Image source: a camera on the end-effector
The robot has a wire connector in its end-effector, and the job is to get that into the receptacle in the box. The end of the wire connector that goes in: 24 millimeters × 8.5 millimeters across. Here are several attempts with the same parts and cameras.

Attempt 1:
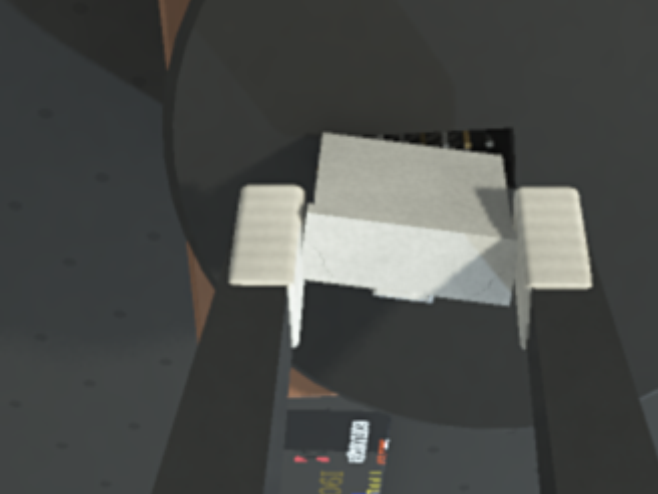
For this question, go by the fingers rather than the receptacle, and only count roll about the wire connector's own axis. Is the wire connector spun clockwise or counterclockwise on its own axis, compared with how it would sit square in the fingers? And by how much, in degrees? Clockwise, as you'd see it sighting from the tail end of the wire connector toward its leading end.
Clockwise, 8°

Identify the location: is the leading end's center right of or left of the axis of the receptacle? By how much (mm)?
Left, 2.3 mm

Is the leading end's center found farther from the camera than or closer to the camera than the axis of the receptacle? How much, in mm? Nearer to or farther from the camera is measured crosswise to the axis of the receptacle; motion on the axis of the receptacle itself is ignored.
Farther, 0.1 mm

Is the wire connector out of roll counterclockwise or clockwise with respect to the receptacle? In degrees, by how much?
Clockwise, 11°

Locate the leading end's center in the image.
(407, 171)

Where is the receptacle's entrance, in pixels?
(424, 163)

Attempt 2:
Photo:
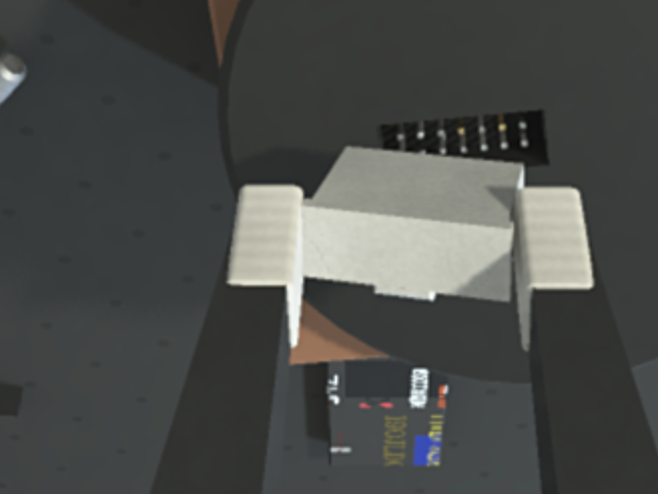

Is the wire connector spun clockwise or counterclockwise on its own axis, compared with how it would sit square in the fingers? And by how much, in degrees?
Clockwise, 1°

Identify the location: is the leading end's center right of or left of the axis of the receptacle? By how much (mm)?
Left, 4.3 mm

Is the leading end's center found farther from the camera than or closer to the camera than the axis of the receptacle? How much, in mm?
Closer, 2.5 mm

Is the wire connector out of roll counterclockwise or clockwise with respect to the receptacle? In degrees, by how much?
Clockwise, 7°

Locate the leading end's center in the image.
(433, 184)

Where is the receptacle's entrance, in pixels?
(462, 145)

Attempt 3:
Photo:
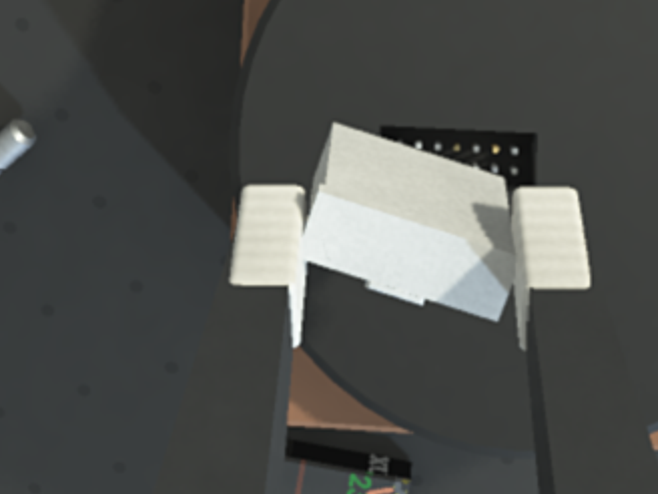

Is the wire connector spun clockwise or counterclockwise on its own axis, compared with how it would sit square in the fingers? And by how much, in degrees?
Clockwise, 19°

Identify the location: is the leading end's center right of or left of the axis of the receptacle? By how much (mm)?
Left, 7.0 mm

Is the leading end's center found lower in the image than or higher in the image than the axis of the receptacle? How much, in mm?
Higher, 0.2 mm

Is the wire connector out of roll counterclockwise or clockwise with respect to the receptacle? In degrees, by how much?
Clockwise, 17°

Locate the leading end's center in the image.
(408, 176)

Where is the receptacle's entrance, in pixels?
(456, 159)
